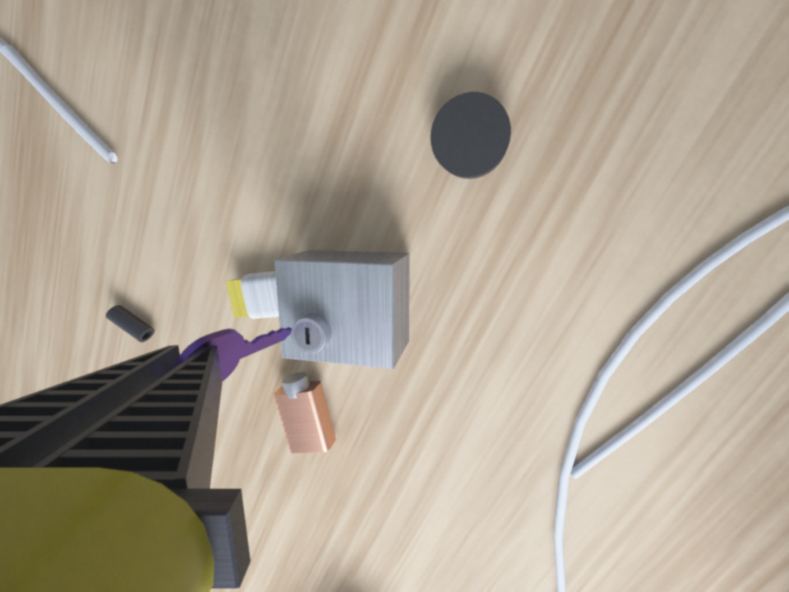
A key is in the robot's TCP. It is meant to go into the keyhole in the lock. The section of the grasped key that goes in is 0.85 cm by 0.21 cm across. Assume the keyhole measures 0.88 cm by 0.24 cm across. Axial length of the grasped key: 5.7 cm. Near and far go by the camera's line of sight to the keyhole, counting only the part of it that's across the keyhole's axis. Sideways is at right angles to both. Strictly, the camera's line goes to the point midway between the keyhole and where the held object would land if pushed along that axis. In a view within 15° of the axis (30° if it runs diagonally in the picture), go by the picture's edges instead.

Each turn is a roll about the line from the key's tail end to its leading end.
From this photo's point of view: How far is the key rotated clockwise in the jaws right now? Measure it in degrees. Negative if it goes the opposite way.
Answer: +26
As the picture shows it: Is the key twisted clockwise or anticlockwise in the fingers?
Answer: clockwise
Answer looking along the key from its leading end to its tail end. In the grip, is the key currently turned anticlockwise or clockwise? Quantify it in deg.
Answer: 26° anticlockwise
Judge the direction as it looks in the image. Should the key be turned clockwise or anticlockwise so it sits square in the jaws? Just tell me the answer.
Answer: anticlockwise
